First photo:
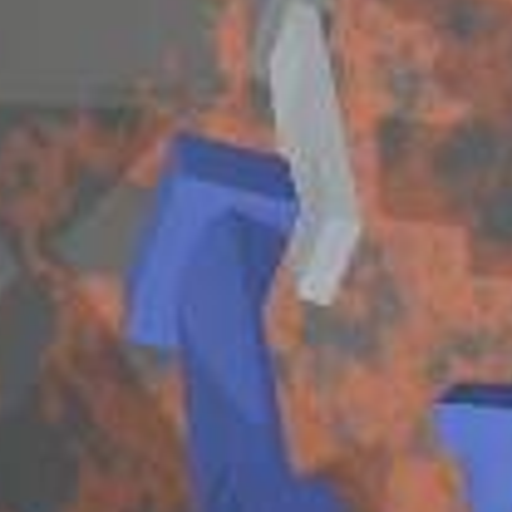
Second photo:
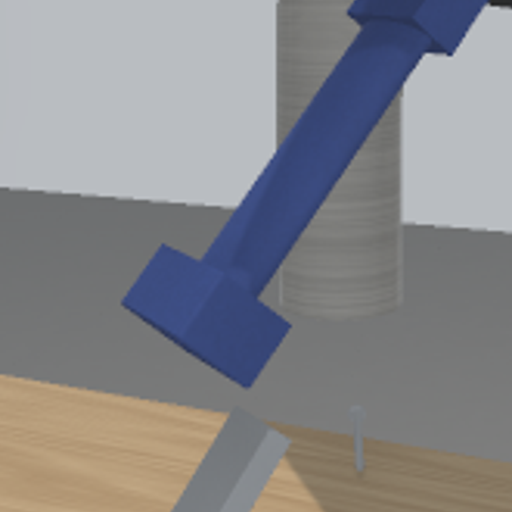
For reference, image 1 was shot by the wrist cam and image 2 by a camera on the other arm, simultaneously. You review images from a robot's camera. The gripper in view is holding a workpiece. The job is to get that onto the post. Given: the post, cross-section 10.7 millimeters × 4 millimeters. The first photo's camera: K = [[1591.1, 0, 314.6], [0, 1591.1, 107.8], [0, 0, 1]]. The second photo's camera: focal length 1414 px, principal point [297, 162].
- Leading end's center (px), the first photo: [204, 222]
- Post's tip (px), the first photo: [328, 261]
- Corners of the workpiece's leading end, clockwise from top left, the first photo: [173, 128], [291, 157], [232, 310], [118, 285]
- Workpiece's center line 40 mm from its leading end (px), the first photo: [237, 477]
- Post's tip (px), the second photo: [263, 422]
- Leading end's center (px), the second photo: [182, 345]
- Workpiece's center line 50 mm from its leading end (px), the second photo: [400, 29]
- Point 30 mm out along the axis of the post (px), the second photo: [382, 223]
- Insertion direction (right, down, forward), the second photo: [-0.52, 0.84, -0.15]
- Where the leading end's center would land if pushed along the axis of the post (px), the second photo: [170, 365]
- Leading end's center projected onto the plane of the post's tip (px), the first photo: [203, 209]
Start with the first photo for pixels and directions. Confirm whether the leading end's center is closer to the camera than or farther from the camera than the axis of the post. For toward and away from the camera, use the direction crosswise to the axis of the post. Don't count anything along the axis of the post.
Closer
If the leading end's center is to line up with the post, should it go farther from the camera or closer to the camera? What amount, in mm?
Farther, 8 mm
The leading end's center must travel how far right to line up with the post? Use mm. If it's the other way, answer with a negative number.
13
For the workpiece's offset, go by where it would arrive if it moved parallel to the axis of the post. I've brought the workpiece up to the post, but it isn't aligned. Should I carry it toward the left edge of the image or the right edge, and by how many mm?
The right edge, 13 mm
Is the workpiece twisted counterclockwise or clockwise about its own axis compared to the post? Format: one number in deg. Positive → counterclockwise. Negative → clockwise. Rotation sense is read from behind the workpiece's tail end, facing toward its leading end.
0
